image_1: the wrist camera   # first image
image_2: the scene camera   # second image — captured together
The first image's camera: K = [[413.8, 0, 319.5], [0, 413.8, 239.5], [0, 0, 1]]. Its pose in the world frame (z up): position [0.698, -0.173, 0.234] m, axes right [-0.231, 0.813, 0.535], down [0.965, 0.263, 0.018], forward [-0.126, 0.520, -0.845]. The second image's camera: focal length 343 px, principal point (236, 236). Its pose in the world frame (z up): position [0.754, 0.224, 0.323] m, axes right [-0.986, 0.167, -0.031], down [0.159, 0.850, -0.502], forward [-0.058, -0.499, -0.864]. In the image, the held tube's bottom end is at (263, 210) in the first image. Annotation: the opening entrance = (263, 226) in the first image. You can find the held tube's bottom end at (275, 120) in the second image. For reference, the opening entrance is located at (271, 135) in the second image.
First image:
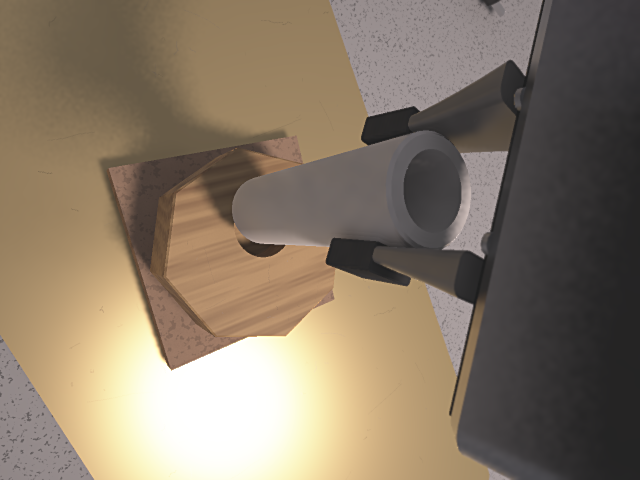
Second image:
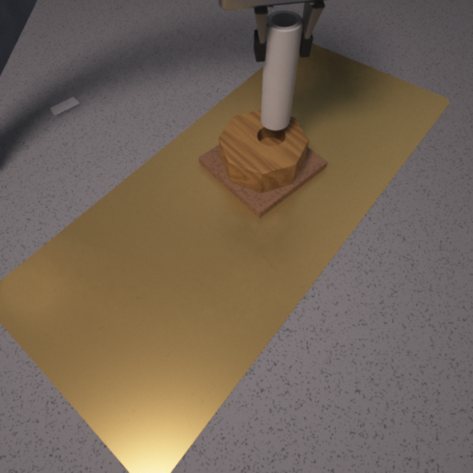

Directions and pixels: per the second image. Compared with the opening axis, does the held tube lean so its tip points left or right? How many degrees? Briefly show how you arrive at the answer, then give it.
Tip at (275, 120)
50 mm back along its center line: (278, 82)
If it were straight, that would be at (278, 82)
The difference has a component of 0.2 px right
At about 0.94 px/mm, that's 0.2 / 0.94 = 0.2 mm
Its rear end leans asin(0.2 / 50) = 0° that way
=> 0°

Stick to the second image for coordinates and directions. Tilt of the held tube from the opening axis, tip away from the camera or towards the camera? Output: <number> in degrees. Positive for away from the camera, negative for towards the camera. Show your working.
Tip at (275, 120)
50 mm back along its center line: (278, 82)
If it were straight, that would be at (278, 82)
The difference has a component of 0.0 px away from the camera
At about 0.6 px/mm, that's 0.0 / 0.6 = 0.0 mm
Its rear end leans asin(0.0 / 50) = 0° that way
=> 0

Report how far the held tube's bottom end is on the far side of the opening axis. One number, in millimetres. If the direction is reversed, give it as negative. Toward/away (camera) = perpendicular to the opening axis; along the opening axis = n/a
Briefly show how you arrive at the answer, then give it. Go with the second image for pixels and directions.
The second image: tip at (275, 120), opening at (271, 135)
The first image: tip at (263, 210), opening at (263, 226)
Let g be the gap along the axis, d the offset away from the second image's camera, and s the offset to the right in the second image
s ≈ 3.0 mm
In the second image it looks 18.1 mm out along the axis: 0.73 g + 0.69 d = 18.1
In the first image it looks 0.2 mm out along the axis: 0.42 g - 0.76 d + 0.5 s = 0.2
Solving: g = 15.2 mm, d = 10.1 mm
=> +10.1

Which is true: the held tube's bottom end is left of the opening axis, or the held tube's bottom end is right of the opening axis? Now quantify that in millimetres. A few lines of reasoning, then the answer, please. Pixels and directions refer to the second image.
Tip at (275, 120), opening at (271, 135)
Gap along the axis ≈ 15.3 mm
Pushed straight in, it lands at (274, 130)
Its miss has a component of 2.5 px right
Scale that way ≈ 0.82 px/mm
Offset = 2.5 / 0.82 = 3.0 mm
=> 3.0 mm right
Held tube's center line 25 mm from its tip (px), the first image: (286, 207)
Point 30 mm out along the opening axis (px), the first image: (289, 225)
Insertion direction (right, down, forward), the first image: [-0.54, -0.02, 0.84]
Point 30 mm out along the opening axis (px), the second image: (272, 115)
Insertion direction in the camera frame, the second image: [0.03, 0.50, 0.86]
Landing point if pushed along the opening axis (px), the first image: (252, 211)

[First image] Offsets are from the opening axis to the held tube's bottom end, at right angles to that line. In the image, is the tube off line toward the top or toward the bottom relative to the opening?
Toward the top

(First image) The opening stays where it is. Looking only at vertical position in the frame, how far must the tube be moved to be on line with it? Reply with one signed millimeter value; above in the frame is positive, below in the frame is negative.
-8.4 mm
